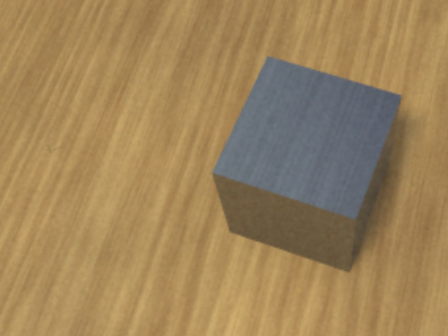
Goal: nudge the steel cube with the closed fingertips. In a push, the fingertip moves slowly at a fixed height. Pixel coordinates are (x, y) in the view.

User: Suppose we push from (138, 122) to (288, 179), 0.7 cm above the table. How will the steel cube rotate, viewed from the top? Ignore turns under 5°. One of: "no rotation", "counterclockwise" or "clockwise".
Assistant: no rotation
